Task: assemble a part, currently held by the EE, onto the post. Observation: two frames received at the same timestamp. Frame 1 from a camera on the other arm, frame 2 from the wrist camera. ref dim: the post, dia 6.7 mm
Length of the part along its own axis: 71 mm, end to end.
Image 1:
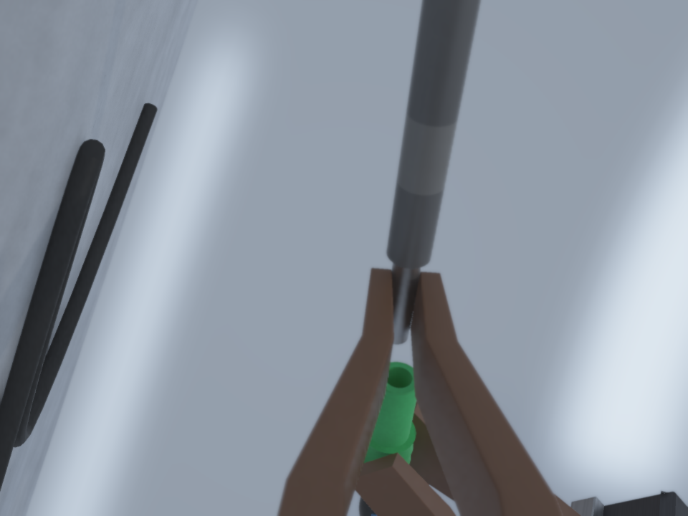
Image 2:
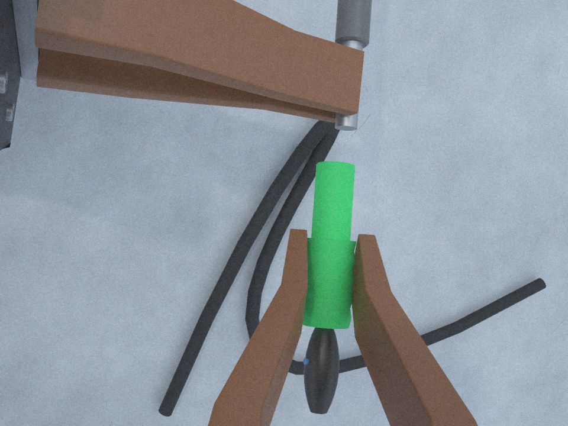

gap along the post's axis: 11.7 mm
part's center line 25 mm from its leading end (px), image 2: (329, 249)
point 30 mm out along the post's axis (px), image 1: (382, 410)
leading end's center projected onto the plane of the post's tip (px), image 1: (404, 345)
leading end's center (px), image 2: (335, 164)
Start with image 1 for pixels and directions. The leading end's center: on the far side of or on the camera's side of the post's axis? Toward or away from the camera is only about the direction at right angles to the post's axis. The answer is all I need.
camera's side
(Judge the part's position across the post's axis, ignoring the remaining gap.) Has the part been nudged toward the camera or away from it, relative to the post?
Toward it
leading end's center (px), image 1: (398, 377)
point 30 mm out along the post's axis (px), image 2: (339, 227)
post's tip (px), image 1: (395, 335)
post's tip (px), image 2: (346, 128)
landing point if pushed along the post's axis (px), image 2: (338, 125)
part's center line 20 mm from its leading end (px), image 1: (389, 425)
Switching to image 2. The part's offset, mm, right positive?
-2.3 mm
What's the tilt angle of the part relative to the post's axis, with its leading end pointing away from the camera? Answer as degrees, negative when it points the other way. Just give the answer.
0
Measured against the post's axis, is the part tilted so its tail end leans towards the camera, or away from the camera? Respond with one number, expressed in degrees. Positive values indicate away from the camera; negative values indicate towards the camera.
0
